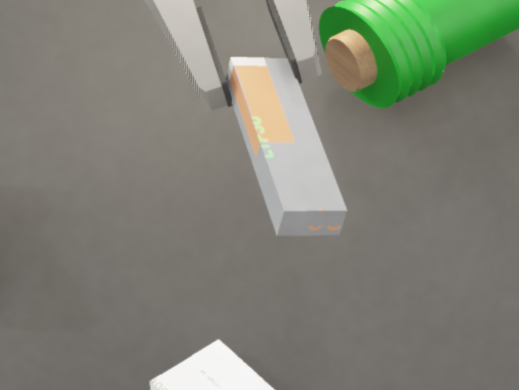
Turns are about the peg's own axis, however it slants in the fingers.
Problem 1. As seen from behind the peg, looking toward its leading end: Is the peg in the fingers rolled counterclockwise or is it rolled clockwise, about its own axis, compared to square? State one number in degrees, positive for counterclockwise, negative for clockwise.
+25

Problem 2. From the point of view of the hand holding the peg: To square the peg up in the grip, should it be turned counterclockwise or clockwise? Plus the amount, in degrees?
25° clockwise
